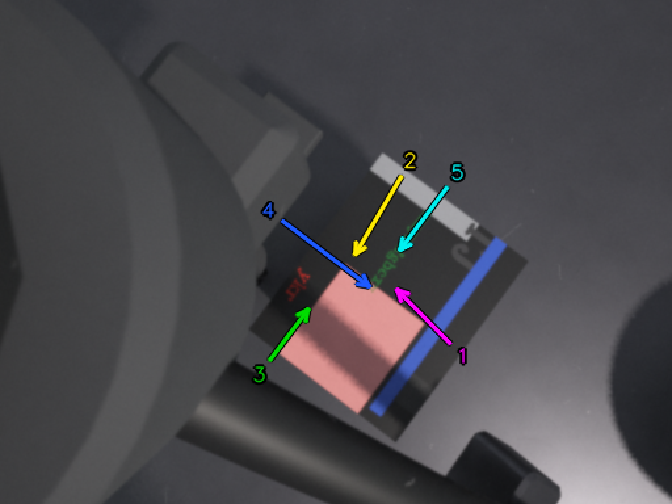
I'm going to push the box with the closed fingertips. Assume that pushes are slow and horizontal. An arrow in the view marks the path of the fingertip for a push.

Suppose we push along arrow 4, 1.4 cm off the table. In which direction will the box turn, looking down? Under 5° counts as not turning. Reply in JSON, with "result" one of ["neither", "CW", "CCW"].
{"result": "neither"}
